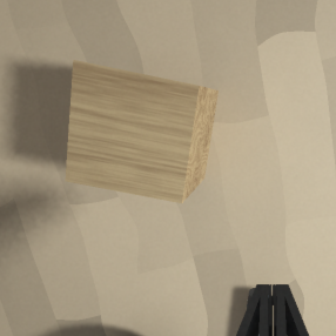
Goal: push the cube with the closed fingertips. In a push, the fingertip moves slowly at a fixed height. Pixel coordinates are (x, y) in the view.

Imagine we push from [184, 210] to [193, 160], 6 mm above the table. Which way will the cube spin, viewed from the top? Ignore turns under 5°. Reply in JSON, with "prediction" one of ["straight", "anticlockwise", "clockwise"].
{"prediction": "anticlockwise"}

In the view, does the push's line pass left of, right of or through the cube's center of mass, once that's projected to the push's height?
Right of it
